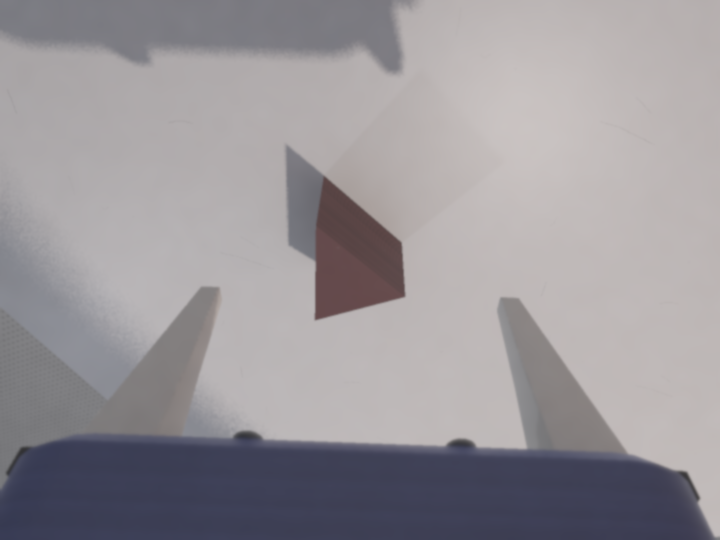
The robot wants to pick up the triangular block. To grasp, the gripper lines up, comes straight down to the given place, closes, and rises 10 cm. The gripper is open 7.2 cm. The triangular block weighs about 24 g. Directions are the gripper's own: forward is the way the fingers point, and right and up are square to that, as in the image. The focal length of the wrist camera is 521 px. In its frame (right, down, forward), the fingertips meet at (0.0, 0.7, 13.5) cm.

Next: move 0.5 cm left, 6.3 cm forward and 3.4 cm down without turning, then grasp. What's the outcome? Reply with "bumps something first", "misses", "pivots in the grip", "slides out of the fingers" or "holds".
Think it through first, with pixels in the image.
Open fingertips: (257, 250) and (439, 256)
Their height above the table: 1.8 cm
Way in: clear.
The fingers overlap it by 1.7 cm from their tips.
Width at the pads: 2.8 cm
Once gripped, the pads press on it about 25° from head-on.
Weight: about 24 g
Center of mass: (347, 254), 0.3 cm horizontally from the middle of where it's gripped
The pads can hold that.
Answer: holds

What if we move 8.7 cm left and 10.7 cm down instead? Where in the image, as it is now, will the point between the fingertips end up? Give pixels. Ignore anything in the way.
(129, 494)

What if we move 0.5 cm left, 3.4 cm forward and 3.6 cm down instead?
(345, 309)

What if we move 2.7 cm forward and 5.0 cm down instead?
(357, 349)

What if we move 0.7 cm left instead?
(333, 297)

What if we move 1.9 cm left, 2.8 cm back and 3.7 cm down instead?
(282, 473)

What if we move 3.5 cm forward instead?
(362, 222)

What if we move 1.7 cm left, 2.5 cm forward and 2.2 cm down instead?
(307, 296)
